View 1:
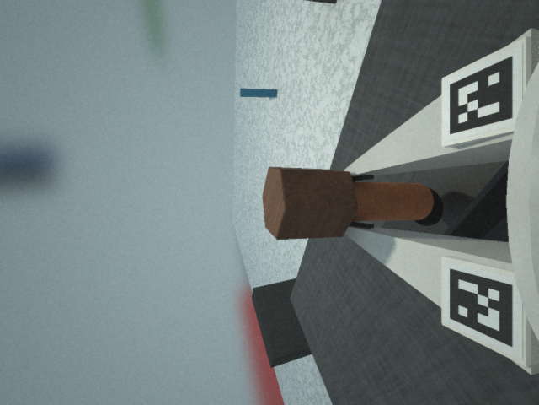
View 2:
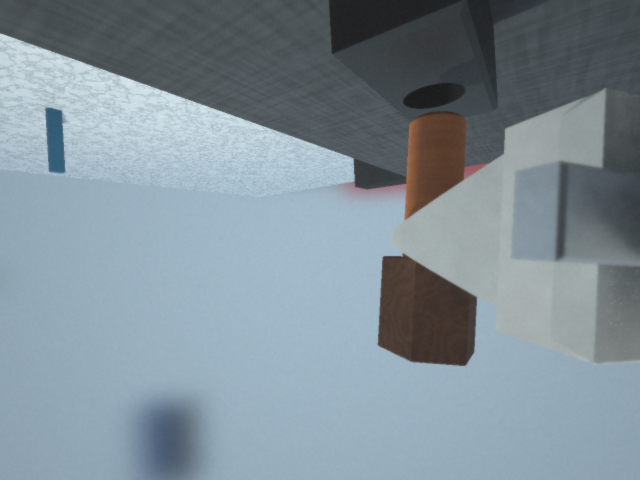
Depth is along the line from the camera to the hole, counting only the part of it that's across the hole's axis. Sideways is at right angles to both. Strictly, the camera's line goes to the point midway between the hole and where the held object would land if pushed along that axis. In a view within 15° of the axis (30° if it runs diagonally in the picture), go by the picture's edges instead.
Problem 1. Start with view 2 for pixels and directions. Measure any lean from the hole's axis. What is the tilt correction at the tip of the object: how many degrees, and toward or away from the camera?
3° toward the camera
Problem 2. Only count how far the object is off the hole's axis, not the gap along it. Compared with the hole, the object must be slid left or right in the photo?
Left
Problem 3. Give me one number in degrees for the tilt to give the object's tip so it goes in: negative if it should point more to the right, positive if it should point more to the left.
+6°
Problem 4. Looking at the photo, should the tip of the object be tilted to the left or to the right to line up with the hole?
To the left.
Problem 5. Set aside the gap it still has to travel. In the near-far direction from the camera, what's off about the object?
It's too near the camera.
